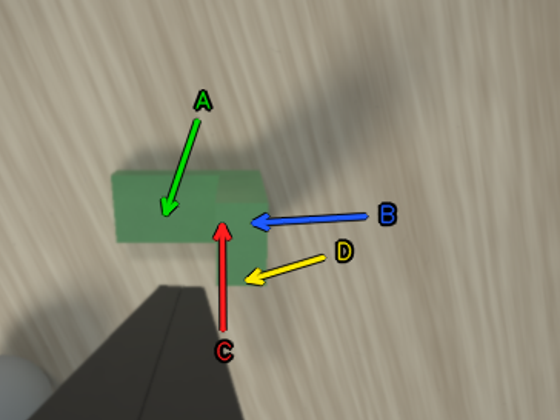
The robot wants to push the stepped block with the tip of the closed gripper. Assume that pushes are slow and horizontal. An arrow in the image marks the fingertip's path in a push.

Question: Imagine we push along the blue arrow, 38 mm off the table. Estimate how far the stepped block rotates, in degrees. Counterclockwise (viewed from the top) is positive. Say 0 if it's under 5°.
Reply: 0
